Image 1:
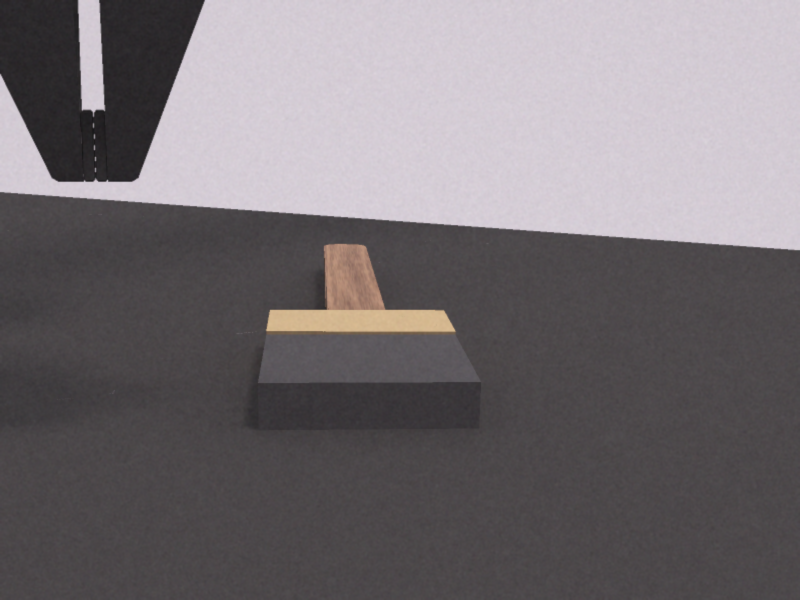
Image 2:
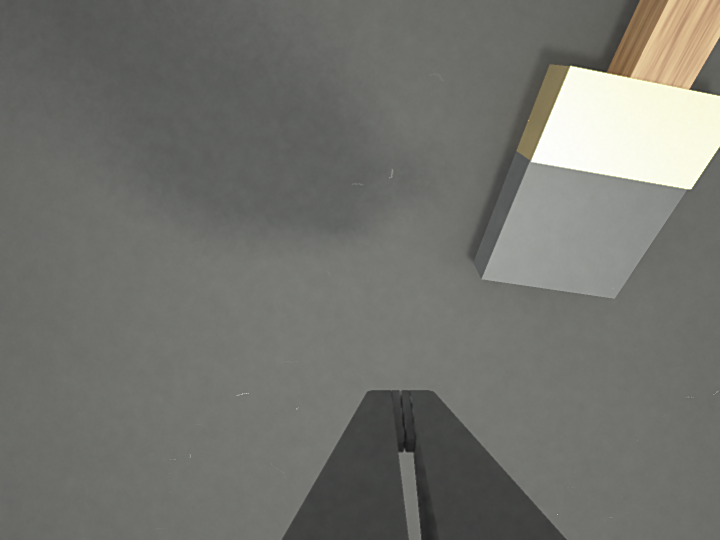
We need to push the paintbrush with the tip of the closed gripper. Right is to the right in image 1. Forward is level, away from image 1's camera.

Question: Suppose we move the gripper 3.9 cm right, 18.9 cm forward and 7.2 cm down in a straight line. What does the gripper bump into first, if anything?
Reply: The paintbrush
